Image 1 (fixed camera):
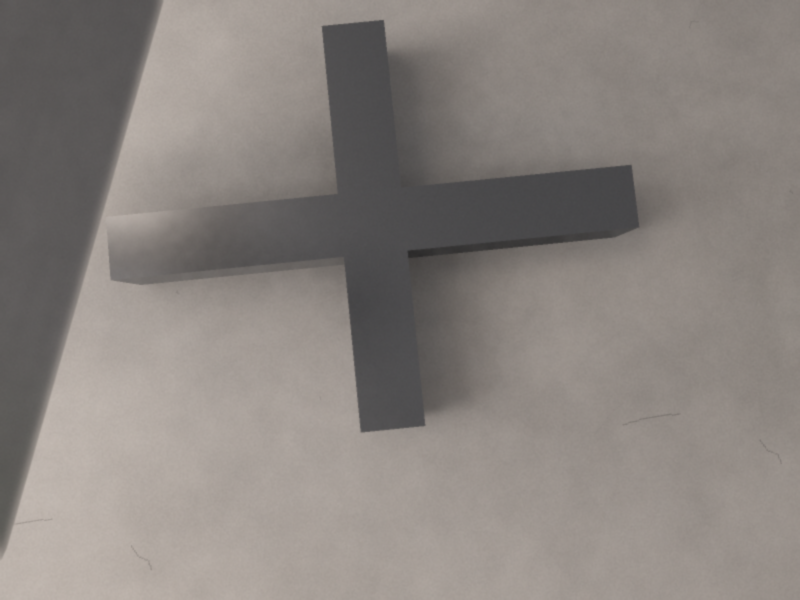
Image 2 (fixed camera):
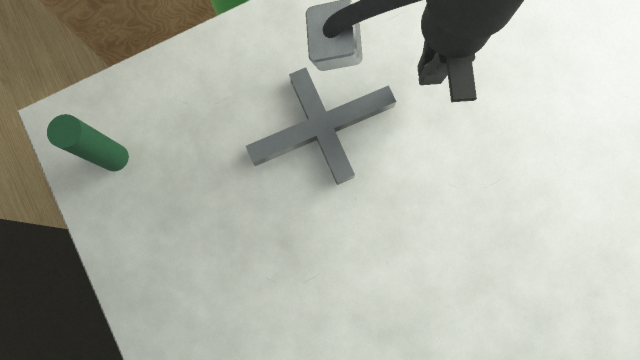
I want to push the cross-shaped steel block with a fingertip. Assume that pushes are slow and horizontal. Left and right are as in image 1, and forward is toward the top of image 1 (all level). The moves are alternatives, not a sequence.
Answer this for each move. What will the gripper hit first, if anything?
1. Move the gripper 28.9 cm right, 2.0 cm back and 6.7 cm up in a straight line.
Nothing
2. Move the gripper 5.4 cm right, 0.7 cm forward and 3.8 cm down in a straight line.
The cross-shaped steel block
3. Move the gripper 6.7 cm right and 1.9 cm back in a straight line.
Nothing
